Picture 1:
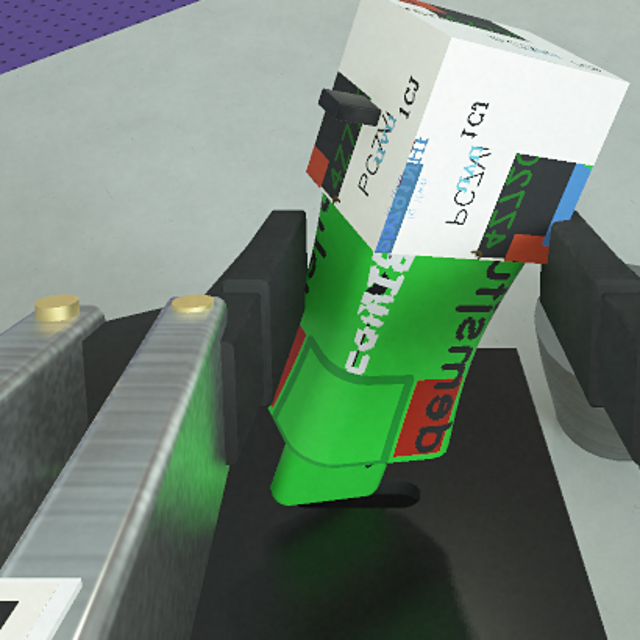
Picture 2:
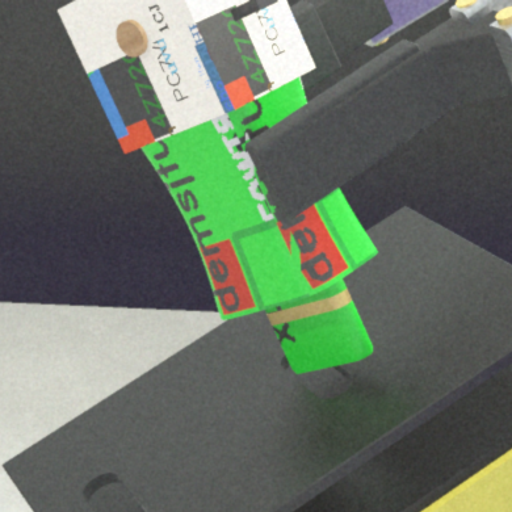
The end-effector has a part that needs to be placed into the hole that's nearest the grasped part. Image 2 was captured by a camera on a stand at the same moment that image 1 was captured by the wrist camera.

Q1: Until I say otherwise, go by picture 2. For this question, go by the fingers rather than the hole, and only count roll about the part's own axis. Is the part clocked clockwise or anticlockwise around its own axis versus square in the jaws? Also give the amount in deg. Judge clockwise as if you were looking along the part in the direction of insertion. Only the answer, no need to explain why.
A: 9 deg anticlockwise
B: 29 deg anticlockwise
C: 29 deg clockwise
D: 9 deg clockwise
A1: B
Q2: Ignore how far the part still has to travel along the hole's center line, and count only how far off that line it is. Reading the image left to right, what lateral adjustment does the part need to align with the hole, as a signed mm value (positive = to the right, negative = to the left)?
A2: -4 mm
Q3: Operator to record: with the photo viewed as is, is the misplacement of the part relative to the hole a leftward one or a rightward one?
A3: Rightward
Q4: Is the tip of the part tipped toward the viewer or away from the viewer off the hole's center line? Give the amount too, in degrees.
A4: Toward, 20 deg
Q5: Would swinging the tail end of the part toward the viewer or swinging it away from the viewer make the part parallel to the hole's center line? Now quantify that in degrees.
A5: Toward, 20 deg
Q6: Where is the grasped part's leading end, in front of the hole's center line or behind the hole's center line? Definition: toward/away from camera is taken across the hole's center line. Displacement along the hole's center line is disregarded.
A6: In front
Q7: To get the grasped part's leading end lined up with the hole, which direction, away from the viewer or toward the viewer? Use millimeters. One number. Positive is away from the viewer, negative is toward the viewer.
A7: +5
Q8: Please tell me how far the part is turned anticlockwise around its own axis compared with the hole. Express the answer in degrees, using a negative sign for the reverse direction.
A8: +30
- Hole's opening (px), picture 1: (354, 494)
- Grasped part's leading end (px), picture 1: (324, 490)
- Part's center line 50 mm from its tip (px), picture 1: (408, 266)
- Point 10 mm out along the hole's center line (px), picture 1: (354, 448)
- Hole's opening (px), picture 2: (315, 371)
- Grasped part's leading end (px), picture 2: (333, 362)
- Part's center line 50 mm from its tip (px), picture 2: (238, 152)
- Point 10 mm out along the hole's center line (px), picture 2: (298, 335)
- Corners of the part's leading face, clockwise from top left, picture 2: (292, 375), (306, 364), (376, 349), (362, 359)
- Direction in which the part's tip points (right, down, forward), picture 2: [0.41, 0.89, 0.17]
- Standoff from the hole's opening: 3 mm
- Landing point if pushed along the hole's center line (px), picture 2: (338, 372)
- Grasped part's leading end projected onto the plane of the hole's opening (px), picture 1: (324, 503)
